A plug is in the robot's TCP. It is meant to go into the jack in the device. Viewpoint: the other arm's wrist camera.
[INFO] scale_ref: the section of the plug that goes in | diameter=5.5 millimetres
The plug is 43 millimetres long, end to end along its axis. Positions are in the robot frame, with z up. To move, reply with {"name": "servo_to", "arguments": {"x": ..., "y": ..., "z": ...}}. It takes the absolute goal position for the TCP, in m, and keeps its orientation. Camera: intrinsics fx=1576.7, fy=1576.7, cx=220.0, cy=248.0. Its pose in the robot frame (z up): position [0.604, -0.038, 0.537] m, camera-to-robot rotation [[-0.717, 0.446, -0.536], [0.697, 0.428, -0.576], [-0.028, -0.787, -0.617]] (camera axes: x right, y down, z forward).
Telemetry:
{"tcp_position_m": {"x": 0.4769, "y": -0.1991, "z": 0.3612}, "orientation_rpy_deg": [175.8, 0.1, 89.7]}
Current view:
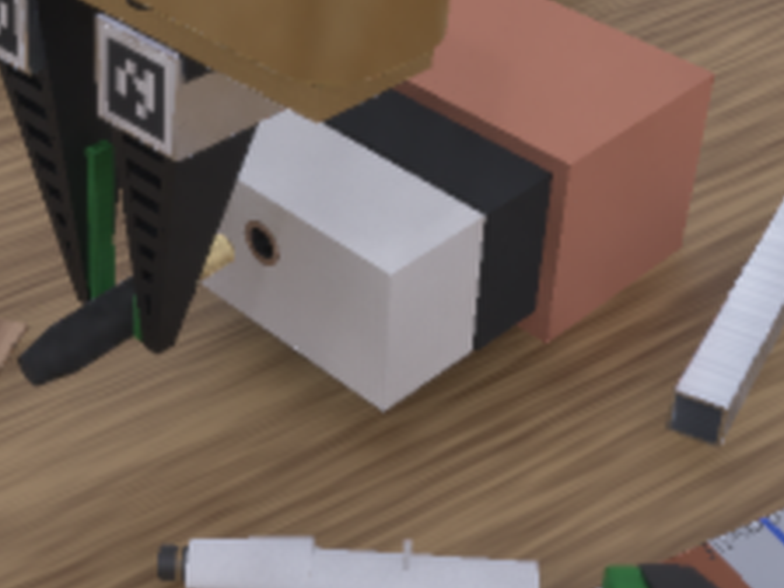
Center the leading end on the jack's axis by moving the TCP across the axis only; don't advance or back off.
{"name": "servo_to", "arguments": {"x": 0.4769, "y": -0.1992, "z": 0.3574}}
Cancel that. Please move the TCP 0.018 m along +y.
{"name": "servo_to", "arguments": {"x": 0.4769, "y": -0.1811, "z": 0.3612}}
